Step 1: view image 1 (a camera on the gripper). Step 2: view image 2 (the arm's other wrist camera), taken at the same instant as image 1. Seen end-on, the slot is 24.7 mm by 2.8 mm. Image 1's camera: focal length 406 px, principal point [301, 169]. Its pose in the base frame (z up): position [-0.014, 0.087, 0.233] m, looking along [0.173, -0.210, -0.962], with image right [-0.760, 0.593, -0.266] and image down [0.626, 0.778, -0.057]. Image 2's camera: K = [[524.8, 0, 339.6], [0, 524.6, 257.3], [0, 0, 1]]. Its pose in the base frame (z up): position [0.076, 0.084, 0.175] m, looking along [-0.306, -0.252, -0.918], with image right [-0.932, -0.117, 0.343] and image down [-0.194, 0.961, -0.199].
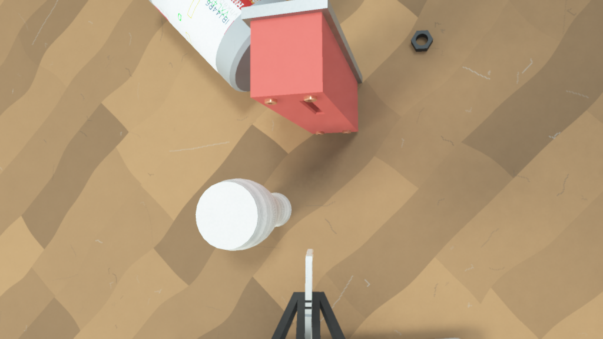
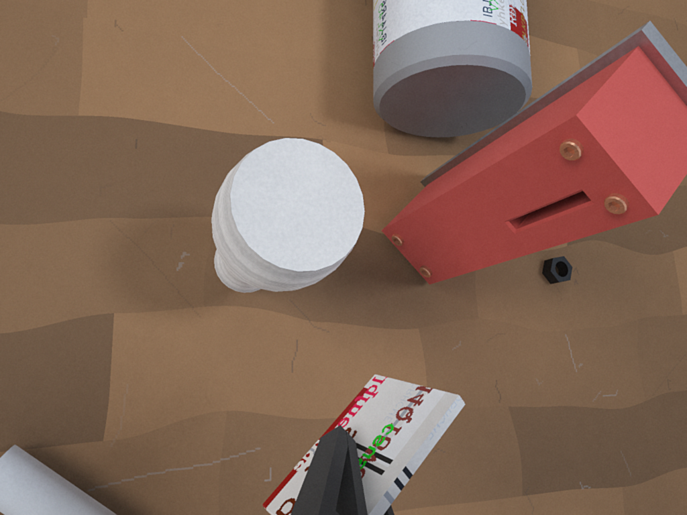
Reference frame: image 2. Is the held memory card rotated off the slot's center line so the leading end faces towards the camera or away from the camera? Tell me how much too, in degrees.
away, 2 degrees

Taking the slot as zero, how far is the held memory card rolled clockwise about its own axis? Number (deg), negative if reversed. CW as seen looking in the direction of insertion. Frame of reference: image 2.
13

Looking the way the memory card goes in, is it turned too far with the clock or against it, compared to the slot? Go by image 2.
With it

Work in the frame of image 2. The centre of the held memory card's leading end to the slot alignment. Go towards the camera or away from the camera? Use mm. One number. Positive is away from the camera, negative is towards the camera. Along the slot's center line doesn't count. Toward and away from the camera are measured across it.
6.2

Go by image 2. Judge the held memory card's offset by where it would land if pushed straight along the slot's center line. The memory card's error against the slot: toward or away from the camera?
Toward

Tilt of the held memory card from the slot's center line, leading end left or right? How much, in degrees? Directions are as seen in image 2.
0 degrees

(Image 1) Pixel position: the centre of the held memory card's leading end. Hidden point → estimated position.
[309, 252]

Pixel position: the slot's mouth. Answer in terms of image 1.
[313, 107]

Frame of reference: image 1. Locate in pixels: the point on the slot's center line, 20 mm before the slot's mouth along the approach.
[313, 158]

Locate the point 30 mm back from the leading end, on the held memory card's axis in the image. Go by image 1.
[308, 336]

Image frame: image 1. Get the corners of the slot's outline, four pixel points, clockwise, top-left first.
[301, 101], [308, 100], [323, 113], [316, 114]

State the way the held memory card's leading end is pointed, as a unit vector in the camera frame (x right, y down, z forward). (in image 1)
[0.01, -1.00, 0.10]

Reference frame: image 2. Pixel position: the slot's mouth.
[544, 213]

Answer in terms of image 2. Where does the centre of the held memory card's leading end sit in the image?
[416, 387]

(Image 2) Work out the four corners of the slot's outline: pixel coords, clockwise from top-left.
[507, 222], [581, 192], [589, 202], [514, 231]

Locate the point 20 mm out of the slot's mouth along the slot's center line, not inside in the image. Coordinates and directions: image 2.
[498, 269]

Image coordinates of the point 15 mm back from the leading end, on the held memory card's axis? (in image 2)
[363, 451]

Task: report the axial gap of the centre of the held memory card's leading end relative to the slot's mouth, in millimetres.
54.9 mm

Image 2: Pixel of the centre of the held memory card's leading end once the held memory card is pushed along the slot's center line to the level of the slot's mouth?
[564, 204]

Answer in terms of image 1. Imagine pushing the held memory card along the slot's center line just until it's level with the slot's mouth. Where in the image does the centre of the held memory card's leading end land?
[308, 104]

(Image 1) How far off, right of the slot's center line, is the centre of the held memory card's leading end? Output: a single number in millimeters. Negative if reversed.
-1.8

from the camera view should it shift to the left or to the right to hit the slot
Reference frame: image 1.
to the right
